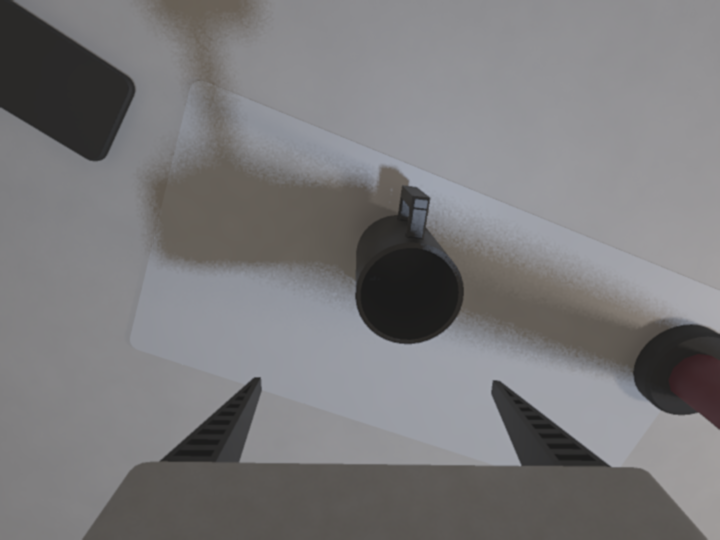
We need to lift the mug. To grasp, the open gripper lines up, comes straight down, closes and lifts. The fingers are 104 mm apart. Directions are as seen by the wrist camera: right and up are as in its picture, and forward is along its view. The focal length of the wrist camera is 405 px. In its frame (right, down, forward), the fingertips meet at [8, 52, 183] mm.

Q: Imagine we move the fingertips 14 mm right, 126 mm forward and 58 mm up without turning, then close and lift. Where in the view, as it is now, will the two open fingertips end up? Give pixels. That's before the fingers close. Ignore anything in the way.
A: [320, 261] and [456, 263]

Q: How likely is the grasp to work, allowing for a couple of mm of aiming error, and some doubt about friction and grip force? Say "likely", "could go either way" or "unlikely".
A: likely

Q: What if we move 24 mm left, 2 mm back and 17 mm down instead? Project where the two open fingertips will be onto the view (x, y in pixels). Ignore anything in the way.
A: [207, 422] and [440, 425]

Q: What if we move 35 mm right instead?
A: [339, 383] and [568, 386]
